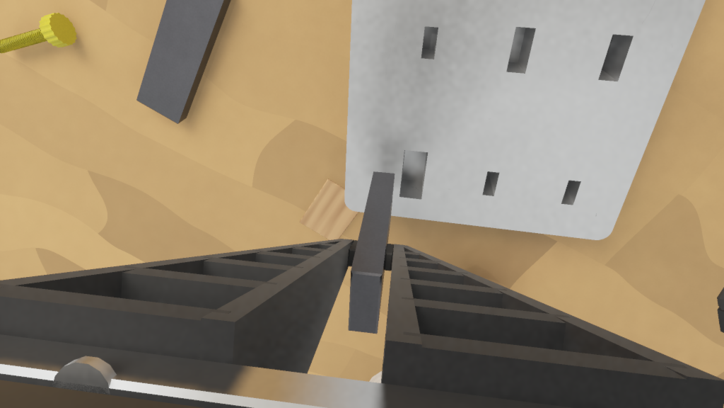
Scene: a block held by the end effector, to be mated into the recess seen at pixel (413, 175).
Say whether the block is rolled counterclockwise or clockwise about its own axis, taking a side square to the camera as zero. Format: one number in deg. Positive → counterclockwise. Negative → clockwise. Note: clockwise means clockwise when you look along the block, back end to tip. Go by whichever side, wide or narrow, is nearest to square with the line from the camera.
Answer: 4.4

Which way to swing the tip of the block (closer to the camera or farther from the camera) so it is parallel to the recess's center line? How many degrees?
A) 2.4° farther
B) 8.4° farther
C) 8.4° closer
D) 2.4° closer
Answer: D

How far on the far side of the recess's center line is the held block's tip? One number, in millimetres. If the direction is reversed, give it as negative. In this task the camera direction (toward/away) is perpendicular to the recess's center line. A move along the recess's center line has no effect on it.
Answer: 3.2

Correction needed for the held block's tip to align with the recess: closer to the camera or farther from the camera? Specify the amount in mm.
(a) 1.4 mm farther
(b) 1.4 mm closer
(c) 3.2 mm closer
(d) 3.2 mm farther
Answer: c

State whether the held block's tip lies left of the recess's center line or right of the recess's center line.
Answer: Left

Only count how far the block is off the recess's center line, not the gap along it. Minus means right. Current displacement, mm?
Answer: 12.1 mm
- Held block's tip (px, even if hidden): (382, 195)
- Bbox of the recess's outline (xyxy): [399, 150, 428, 199]
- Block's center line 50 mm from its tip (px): (371, 263)
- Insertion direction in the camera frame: [0.14, -0.50, 0.86]
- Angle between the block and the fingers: 22.8°
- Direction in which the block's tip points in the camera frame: [0.11, -0.46, 0.88]
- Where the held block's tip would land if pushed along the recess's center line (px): (386, 177)
